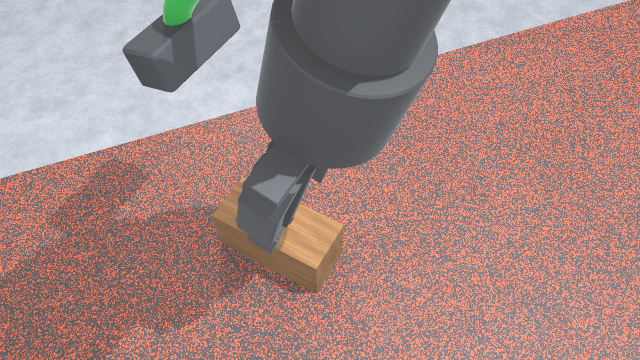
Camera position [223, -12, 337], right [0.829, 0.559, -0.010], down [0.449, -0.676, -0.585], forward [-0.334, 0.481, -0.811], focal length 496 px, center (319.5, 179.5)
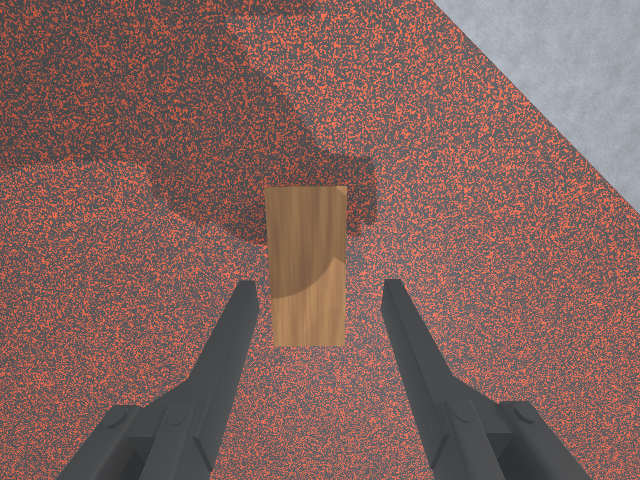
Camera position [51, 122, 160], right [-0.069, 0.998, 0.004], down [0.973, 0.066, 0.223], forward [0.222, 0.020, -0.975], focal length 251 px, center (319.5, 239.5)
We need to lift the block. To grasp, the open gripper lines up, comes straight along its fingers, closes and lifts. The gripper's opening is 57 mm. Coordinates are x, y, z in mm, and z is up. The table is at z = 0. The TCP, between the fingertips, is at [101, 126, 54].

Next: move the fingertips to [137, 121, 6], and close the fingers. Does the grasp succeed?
Yes

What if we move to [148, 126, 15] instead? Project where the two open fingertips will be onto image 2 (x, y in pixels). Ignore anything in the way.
[271, 335] and [358, 334]

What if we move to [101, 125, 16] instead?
[271, 268] and [365, 267]

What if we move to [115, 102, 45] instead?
[213, 311] and [326, 310]

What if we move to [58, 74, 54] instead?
[133, 193] and [271, 192]
